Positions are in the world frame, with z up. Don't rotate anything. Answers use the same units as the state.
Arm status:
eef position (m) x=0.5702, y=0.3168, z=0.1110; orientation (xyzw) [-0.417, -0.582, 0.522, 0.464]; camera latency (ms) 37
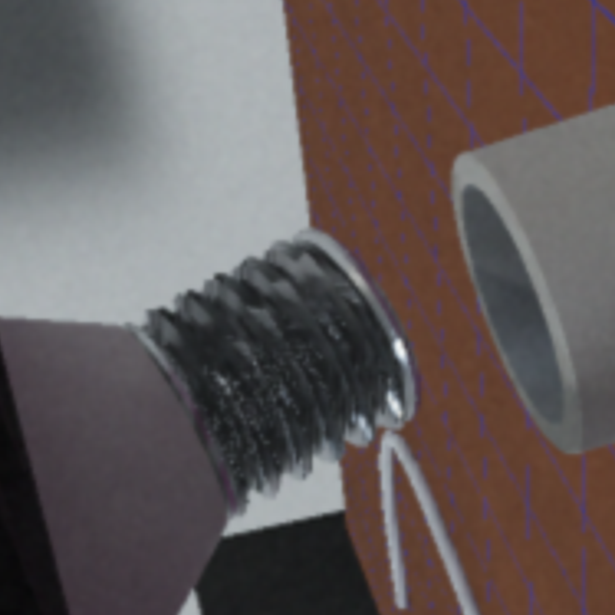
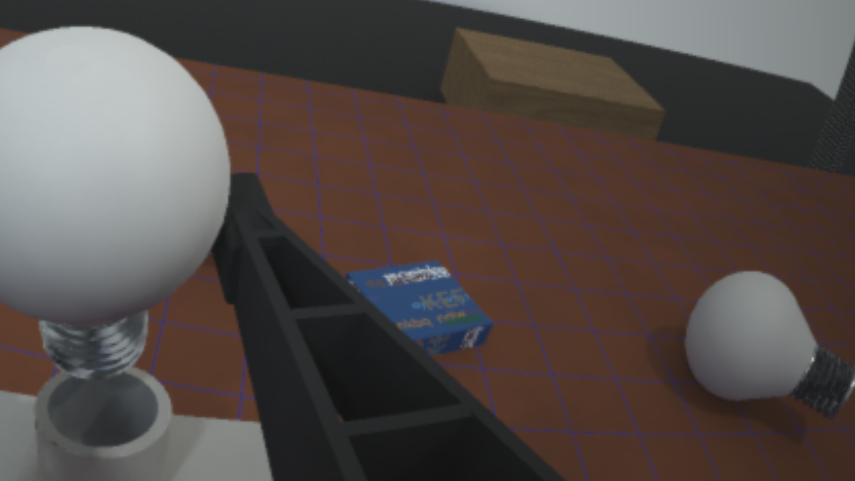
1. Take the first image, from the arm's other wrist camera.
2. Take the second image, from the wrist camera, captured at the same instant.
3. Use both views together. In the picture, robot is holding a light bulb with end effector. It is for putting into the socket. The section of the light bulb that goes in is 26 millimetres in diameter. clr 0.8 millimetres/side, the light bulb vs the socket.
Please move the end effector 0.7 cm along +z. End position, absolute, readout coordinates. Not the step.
x=0.5702, y=0.3168, z=0.1180
